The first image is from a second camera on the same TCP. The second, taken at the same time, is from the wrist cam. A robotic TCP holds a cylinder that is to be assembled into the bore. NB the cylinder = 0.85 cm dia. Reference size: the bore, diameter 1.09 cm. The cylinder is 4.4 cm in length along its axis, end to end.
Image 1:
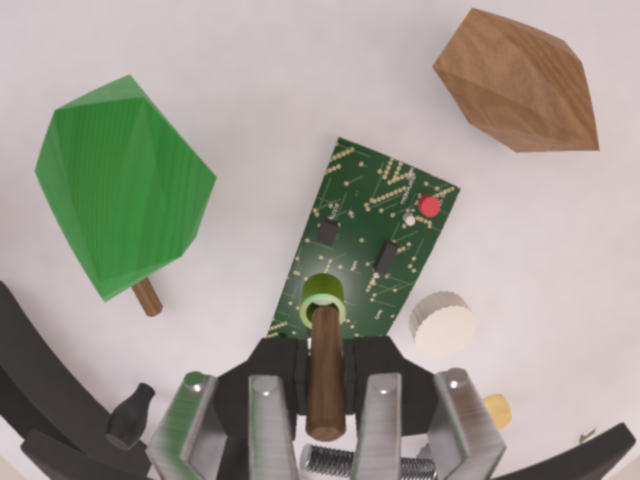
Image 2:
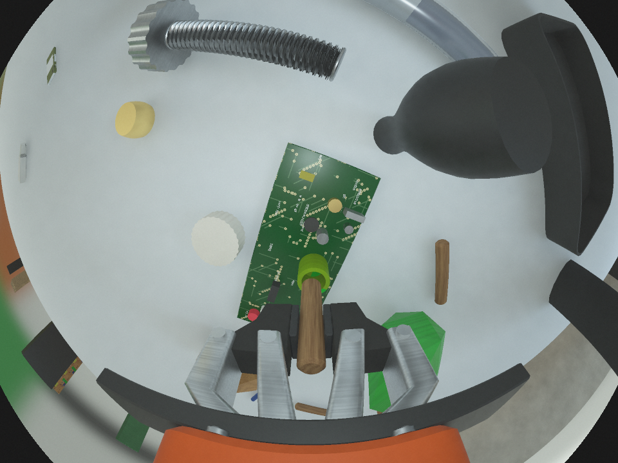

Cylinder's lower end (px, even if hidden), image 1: [325, 315]
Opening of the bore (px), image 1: [322, 313]
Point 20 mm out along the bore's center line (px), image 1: [322, 354]
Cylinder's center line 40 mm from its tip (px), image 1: [325, 418]
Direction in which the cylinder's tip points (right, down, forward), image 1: [0.01, -0.33, 0.94]
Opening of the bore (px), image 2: [313, 281]
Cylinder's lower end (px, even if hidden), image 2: [311, 284]
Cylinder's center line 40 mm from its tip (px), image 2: [311, 357]
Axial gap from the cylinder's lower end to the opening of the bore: 1.6 mm
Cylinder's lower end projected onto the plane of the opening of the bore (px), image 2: [311, 282]
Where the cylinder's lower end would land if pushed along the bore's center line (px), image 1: [325, 312]
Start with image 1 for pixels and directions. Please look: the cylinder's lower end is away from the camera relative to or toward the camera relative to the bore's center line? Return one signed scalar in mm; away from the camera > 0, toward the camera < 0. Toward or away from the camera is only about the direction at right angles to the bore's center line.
-0.5
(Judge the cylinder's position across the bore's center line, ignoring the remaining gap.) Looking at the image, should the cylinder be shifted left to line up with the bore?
Yes
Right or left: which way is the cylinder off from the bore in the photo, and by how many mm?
Right, 1.0 mm
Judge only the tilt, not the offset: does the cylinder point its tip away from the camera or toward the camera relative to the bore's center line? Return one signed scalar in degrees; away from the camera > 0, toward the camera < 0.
0
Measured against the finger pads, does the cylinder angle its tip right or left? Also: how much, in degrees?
0°
